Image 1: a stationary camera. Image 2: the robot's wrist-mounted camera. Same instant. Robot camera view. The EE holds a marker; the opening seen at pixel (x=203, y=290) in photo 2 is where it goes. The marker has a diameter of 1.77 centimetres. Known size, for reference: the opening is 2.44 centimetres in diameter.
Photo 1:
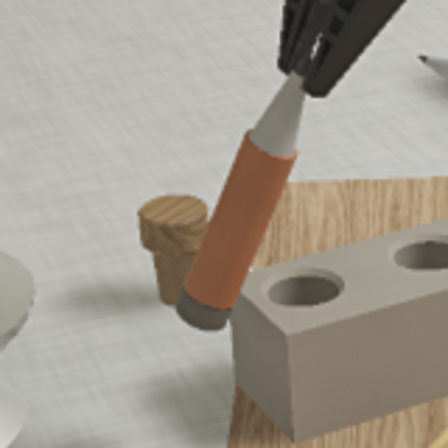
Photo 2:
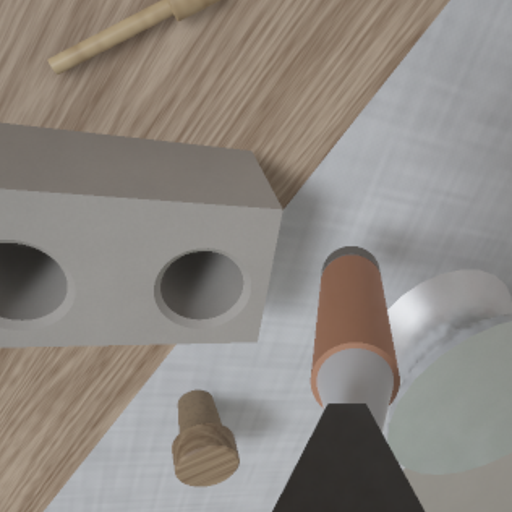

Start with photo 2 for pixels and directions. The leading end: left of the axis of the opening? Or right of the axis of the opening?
Right
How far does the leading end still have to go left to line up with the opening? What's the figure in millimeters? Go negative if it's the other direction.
42
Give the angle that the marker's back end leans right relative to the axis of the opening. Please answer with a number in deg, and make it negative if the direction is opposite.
-13
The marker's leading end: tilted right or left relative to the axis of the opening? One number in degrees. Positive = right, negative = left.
13
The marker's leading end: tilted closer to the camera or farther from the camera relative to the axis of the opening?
Farther
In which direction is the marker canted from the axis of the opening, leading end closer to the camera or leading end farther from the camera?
Farther
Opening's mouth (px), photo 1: (302, 287)
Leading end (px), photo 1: (199, 318)
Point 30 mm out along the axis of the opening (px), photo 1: (297, 206)
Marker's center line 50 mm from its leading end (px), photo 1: (254, 186)
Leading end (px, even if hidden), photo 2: (350, 273)
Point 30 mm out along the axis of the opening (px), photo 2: (221, 357)
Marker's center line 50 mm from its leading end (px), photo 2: (353, 347)
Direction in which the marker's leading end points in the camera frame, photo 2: [0.04, -0.47, 0.88]
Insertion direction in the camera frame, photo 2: [-0.30, -0.65, 0.70]
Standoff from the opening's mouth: 6 mm
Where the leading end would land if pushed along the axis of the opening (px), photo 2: (344, 263)
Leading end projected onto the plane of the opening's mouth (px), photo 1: (201, 332)
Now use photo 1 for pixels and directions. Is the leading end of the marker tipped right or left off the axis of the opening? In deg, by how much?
Left, 24°
